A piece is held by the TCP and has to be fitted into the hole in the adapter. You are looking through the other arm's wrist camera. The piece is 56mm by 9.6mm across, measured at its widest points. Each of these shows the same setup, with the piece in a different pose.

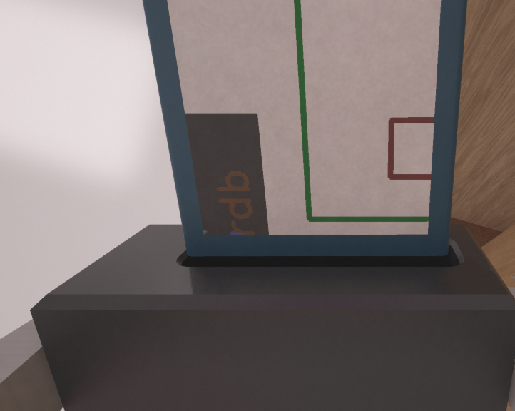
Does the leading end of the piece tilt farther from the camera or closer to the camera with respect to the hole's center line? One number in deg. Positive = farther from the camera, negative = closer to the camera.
0
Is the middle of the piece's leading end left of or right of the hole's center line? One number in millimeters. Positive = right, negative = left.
-0.7
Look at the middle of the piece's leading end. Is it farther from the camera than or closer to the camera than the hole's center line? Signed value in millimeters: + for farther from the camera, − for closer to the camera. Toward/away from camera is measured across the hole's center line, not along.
-0.5
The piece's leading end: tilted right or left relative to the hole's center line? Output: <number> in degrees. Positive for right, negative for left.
0
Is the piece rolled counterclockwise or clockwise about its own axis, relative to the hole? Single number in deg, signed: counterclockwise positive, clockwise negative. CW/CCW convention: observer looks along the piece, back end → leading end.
0
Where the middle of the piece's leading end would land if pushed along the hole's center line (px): [319, 251]

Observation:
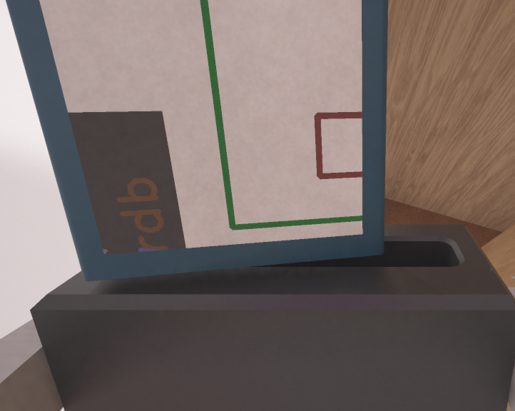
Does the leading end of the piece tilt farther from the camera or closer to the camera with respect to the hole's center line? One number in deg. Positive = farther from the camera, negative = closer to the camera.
0
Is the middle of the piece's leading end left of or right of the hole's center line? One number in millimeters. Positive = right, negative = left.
-16.0
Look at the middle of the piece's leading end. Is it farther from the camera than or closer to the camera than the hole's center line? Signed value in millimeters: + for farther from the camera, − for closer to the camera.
-4.1
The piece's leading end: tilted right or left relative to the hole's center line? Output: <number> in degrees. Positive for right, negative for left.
0
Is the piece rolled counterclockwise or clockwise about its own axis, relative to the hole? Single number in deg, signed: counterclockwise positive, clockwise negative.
11
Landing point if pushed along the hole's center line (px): [248, 266]

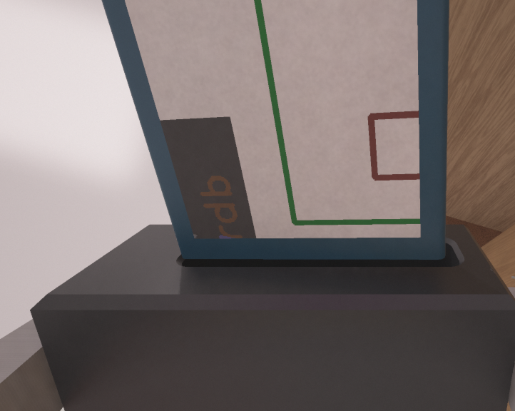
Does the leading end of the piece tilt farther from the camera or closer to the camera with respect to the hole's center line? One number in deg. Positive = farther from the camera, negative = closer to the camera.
4
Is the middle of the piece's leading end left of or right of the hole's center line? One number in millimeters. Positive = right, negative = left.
-2.4
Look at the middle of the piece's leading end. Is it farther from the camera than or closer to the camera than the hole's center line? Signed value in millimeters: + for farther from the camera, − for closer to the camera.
-2.9
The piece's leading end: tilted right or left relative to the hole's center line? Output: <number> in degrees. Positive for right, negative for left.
5
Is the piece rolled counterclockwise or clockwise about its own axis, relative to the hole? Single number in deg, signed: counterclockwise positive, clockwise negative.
-7
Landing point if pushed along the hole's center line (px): [312, 256]

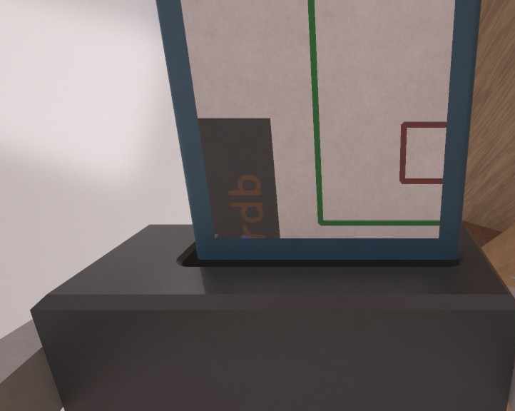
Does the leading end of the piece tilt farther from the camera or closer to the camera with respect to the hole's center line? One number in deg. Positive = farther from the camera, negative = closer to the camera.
0
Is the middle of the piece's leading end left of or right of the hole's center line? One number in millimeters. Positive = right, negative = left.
1.6
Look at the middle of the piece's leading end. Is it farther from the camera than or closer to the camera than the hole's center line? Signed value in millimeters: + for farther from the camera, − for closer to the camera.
-1.0
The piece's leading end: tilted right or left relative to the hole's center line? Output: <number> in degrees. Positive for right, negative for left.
0
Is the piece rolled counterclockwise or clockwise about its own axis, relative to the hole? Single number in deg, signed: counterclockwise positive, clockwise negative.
0
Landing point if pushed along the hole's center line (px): [329, 251]

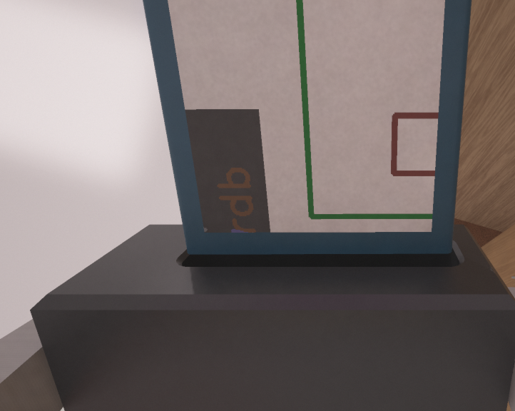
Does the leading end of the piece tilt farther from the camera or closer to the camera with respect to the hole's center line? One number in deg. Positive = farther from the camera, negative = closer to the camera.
0
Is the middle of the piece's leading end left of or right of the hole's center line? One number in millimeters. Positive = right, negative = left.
-0.2
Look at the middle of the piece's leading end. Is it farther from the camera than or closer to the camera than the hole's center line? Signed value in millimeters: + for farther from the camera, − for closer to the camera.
-1.4
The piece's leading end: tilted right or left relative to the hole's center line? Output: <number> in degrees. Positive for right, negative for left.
0
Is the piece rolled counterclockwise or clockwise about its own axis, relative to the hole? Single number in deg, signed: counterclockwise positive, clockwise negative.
0
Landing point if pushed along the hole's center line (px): [322, 252]

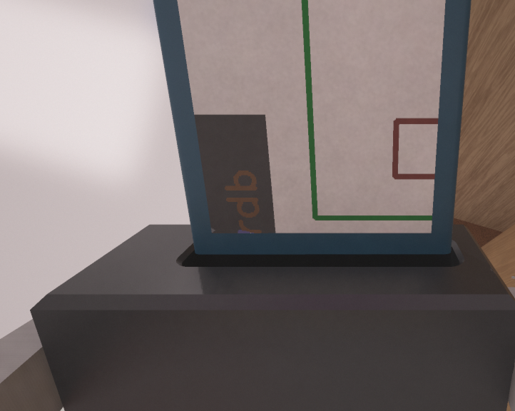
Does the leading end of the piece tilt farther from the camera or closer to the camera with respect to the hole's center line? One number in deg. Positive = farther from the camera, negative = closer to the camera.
0
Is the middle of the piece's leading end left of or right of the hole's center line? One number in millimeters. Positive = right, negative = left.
0.5
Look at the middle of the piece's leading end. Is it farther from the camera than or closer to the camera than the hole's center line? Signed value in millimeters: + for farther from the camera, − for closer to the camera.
0.9
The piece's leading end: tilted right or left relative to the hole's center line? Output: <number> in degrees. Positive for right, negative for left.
0
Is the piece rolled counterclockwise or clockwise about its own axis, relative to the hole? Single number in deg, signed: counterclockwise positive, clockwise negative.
0
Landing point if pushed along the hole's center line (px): [324, 248]

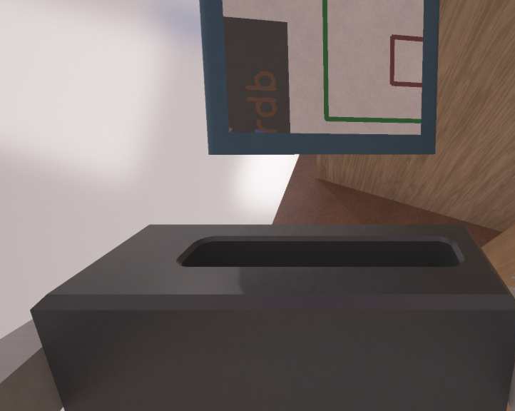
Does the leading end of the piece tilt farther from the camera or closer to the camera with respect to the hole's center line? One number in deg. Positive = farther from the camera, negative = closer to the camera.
-10
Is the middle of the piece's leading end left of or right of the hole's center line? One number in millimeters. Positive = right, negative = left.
2.2
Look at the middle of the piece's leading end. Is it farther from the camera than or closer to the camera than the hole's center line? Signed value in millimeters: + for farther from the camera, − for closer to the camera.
17.4
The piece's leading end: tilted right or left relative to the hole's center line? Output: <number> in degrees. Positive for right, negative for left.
-1
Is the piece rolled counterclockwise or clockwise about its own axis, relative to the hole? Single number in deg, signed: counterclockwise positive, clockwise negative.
15
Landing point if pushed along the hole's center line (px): [330, 221]

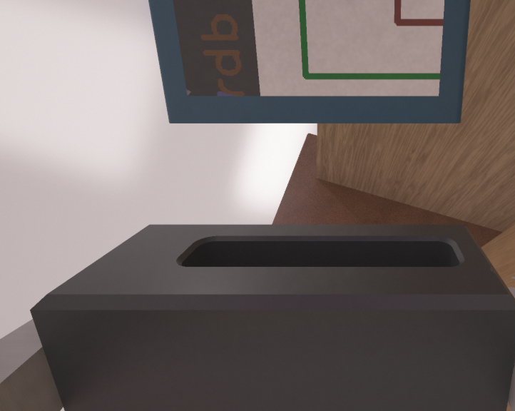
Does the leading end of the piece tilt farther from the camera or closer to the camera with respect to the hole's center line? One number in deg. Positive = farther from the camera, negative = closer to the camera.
0
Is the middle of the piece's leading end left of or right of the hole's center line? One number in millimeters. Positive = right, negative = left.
0.0
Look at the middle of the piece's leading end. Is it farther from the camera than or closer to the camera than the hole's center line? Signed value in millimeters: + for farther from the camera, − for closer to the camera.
0.0
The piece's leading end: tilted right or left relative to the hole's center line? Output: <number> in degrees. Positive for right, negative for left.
0
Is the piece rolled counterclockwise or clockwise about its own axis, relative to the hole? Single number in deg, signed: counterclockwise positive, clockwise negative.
0
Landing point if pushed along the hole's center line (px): [322, 250]
